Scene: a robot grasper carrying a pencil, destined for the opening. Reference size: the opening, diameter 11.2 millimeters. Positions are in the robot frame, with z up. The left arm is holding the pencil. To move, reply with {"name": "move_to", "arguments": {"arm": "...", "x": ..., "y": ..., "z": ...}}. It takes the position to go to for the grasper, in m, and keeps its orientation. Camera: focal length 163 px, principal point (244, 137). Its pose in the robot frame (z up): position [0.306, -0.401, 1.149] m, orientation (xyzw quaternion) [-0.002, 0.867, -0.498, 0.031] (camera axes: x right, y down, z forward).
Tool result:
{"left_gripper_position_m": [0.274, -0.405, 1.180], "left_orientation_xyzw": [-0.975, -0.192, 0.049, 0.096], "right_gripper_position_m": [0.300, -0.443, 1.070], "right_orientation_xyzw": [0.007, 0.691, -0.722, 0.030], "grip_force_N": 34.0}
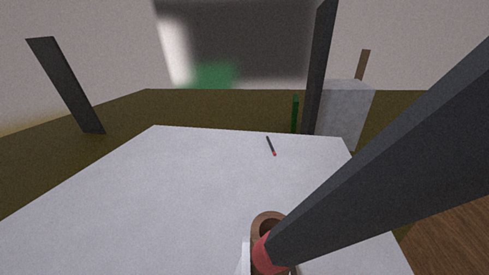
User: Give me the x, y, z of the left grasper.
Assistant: [0.274, -0.405, 1.180]
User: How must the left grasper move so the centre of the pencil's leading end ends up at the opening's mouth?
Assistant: {"name": "move_to", "arguments": {"arm": "left", "x": 0.270, "y": -0.415, "z": 1.175}}
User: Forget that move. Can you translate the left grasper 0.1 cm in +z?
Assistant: {"name": "move_to", "arguments": {"arm": "left", "x": 0.274, "y": -0.405, "z": 1.181}}
